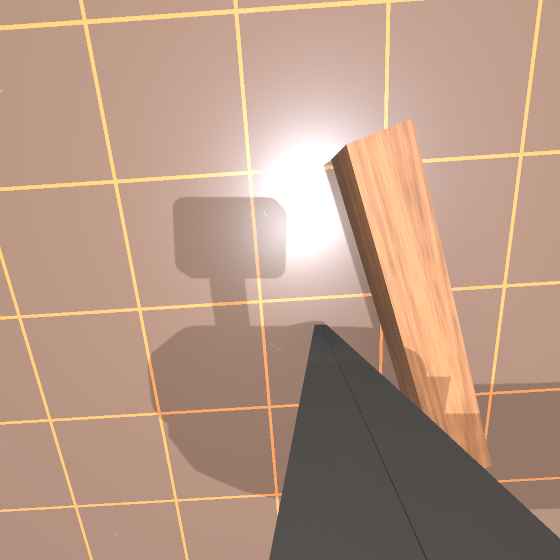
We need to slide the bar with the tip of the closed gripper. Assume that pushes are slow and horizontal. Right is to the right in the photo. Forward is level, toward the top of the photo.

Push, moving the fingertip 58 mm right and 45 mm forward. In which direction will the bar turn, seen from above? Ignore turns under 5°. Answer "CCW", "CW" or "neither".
CW
